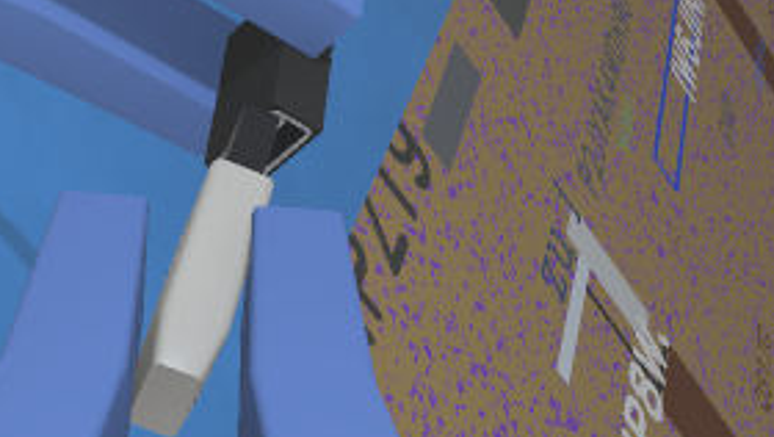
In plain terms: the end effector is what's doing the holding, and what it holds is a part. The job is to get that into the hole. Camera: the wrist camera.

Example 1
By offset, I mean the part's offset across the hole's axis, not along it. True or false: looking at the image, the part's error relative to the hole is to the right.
False
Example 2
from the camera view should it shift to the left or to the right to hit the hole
to the right
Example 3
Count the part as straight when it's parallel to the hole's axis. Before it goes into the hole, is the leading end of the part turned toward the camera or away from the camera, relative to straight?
away
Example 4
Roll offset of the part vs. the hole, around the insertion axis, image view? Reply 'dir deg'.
ccw 19
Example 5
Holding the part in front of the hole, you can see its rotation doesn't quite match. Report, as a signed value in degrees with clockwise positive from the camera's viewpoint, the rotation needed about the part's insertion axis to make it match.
+19 degrees
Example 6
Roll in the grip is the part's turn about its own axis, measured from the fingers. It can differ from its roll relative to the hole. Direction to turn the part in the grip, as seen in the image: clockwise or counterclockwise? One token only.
counterclockwise
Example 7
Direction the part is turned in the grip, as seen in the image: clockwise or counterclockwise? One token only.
clockwise
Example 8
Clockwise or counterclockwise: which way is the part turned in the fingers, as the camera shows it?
clockwise
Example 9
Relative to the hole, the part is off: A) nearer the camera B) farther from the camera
A
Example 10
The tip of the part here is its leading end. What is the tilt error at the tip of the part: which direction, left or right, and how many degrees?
Right, 6°
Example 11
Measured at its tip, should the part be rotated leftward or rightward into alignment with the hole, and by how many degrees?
Leftward, 6°
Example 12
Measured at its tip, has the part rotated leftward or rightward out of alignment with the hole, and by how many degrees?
Rightward, 6°
